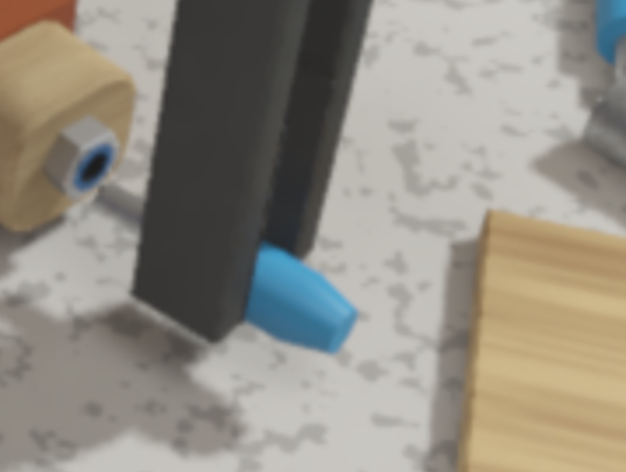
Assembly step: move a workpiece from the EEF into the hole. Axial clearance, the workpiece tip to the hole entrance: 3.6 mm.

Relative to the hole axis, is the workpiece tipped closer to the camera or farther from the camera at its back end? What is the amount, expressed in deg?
Farther, 6°
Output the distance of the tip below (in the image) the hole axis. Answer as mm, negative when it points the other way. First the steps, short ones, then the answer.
Tip at (100, 195), hole at (94, 167)
Gap along the axis ≈ 3.6 mm
Pushed straight in, it lands at (84, 183)
Its miss has a component of 18.3 px down in the image
Scale that way ≈ 6.42 px/mm
Offset = 18.3 / 6.42 = 2.9 mm
Answer: 2.9
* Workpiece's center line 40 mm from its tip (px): (324, 321)
